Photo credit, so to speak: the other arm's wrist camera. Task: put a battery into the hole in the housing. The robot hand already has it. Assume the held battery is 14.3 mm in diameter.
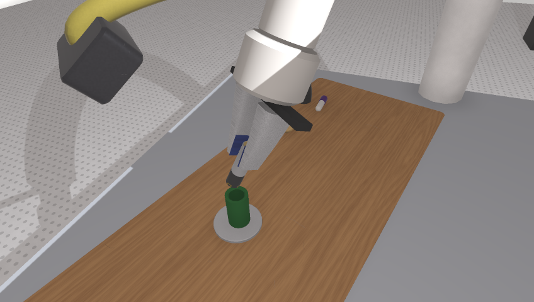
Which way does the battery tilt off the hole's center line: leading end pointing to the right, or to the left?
Left
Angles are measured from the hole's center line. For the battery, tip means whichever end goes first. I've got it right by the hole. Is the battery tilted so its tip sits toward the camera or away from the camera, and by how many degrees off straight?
Tip away from the camera, 7.7°
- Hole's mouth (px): (236, 194)
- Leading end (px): (233, 182)
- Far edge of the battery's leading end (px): (232, 176)
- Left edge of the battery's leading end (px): (225, 181)
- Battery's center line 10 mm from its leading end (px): (236, 175)
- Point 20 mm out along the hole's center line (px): (234, 179)
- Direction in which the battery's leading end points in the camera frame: [-0.37, 0.68, 0.63]
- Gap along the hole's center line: 17.7 mm
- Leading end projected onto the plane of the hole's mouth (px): (234, 195)
